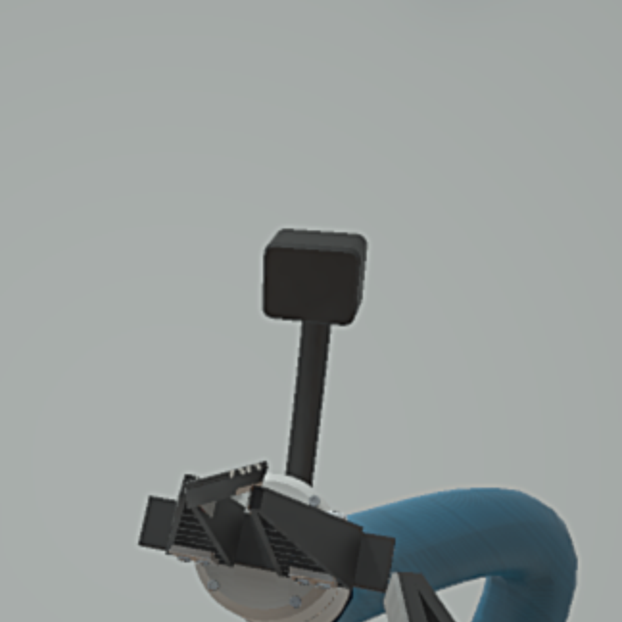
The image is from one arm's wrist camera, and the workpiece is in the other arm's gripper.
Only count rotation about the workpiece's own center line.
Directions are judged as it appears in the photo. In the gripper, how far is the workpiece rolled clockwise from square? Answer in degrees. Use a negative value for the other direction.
-28
